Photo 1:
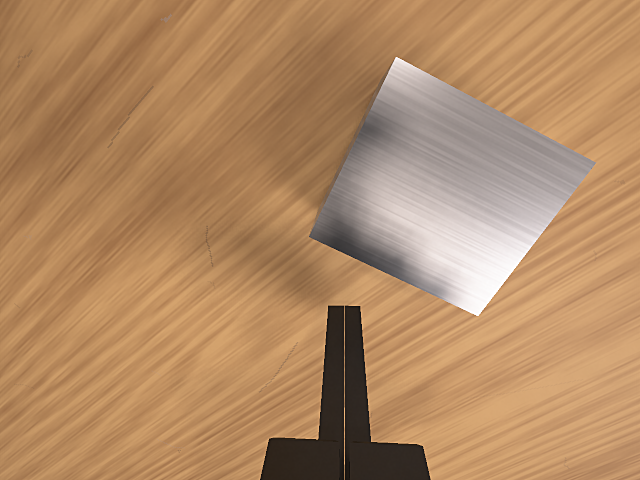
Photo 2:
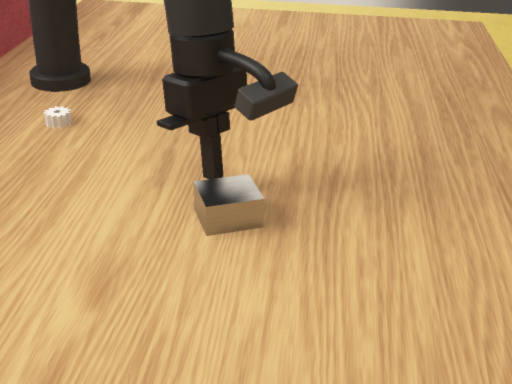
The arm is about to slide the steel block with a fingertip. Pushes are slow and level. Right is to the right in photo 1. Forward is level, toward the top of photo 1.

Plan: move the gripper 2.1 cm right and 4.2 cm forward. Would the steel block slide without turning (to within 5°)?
Yes

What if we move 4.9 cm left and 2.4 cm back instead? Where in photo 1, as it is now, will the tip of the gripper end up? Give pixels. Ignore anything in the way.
(233, 366)

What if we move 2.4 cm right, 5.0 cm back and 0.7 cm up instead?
(397, 433)

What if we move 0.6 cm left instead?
(330, 324)
